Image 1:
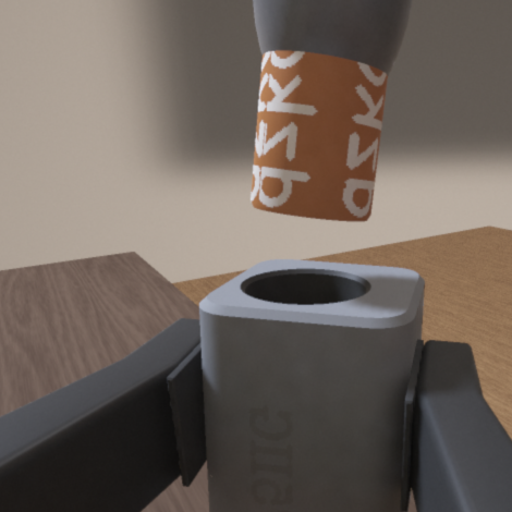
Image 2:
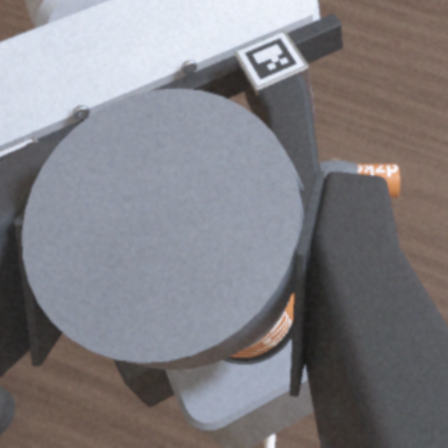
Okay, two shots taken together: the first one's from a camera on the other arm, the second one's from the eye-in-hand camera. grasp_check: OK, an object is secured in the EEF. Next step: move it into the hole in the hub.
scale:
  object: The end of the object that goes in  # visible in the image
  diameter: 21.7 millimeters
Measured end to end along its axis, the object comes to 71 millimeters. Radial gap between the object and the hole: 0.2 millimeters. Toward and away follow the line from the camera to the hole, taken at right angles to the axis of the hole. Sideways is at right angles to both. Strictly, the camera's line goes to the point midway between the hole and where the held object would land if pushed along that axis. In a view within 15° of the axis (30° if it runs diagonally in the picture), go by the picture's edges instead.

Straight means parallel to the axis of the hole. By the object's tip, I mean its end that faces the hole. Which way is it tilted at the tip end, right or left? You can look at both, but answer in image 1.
left
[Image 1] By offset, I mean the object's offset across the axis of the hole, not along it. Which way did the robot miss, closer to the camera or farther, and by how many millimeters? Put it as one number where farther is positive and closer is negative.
+2.1 mm
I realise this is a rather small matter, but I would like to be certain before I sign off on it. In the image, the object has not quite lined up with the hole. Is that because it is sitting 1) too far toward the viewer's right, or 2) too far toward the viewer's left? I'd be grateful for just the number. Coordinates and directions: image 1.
1
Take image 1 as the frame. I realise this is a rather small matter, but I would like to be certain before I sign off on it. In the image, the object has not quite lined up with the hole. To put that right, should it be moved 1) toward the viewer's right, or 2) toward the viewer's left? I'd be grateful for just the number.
2
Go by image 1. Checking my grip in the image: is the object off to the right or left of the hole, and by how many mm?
Right, 0.7 mm
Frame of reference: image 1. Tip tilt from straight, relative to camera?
4° toward the camera.
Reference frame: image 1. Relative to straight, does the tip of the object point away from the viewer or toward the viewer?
toward
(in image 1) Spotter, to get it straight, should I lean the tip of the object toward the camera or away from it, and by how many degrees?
Away from the camera, 4°
